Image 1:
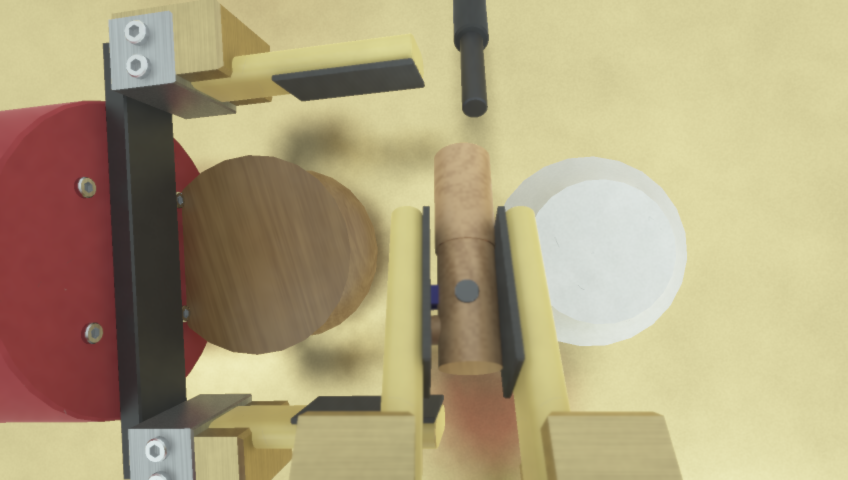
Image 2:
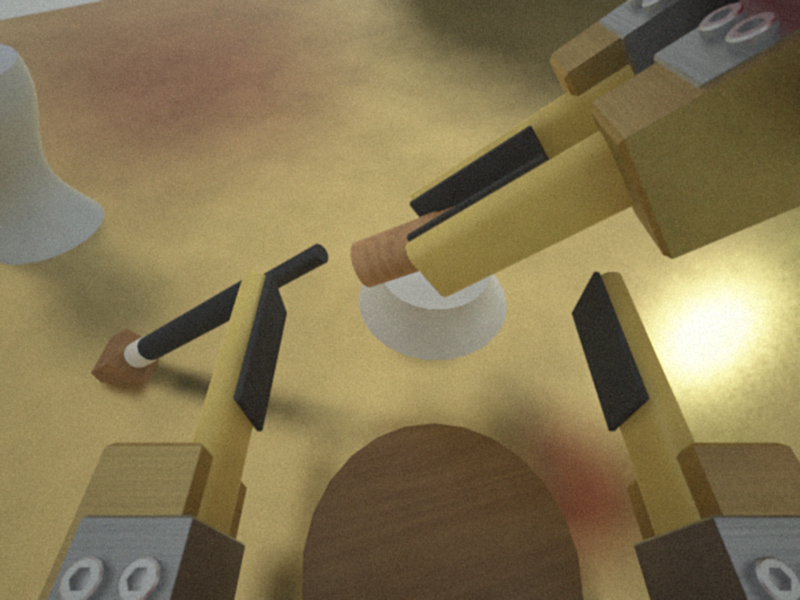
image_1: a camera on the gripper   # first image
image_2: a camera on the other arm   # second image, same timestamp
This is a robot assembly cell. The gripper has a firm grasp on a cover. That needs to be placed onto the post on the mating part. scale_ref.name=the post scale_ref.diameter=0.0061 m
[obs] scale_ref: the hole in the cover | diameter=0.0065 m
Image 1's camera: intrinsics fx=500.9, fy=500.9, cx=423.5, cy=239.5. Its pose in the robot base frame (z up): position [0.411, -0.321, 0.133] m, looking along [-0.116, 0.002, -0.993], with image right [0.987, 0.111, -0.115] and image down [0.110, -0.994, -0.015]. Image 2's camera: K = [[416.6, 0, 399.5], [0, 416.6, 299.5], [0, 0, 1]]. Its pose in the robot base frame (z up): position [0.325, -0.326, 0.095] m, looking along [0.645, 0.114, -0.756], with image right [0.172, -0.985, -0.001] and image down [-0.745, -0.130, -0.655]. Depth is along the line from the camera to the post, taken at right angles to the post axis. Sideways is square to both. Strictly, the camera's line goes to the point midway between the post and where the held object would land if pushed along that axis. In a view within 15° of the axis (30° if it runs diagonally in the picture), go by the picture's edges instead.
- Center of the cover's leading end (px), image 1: [461, 159]
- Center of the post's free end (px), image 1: [474, 108]
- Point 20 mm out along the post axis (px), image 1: [478, 171]
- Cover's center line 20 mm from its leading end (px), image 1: [464, 234]
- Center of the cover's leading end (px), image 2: [362, 264]
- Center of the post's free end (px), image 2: [322, 252]
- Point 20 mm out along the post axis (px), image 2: [379, 220]
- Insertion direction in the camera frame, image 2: [-0.82, 0.36, 0.43]
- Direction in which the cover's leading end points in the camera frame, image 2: [-0.90, 0.28, 0.33]
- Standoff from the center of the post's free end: 8.9 mm
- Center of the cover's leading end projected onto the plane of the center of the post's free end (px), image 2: [337, 277]
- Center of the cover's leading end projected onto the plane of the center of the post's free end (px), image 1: [460, 133]
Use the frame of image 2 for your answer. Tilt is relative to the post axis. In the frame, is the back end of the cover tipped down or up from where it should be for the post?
down
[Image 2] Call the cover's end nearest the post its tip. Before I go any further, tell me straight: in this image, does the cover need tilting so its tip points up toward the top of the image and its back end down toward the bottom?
No
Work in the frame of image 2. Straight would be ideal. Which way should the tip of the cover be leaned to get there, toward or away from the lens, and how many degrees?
Away from the lens, 5°
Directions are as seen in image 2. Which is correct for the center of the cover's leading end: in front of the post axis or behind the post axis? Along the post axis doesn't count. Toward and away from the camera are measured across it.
Behind
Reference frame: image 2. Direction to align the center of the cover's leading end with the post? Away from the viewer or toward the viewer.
Toward
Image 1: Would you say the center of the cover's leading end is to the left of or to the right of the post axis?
Left
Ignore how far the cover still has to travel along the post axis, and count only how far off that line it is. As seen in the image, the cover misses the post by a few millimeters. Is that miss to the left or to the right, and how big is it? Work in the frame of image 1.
To the left, 3.6 mm
